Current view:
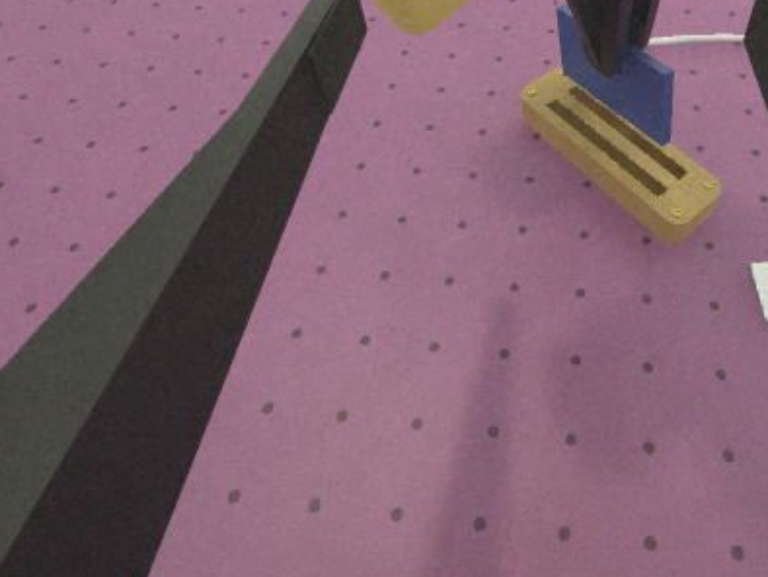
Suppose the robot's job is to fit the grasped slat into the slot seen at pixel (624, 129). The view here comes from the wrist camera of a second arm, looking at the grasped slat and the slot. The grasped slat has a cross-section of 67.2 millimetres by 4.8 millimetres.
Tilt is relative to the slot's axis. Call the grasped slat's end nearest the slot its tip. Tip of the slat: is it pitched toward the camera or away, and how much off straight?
Toward, 7°

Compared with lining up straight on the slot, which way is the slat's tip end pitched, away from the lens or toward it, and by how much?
Toward the lens, 7°

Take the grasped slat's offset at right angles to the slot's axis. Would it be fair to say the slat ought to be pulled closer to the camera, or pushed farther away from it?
pulled

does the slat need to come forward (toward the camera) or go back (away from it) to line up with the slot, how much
forward, 2.0 mm

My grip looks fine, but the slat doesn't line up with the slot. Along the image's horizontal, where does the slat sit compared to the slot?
To the left of it.

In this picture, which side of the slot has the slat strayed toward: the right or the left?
It has strayed toward the left.

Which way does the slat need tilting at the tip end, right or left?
Left

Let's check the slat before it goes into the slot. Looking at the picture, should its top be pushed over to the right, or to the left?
Right

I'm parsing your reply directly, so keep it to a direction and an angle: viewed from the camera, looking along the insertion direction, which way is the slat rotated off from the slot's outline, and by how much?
clockwise 7°
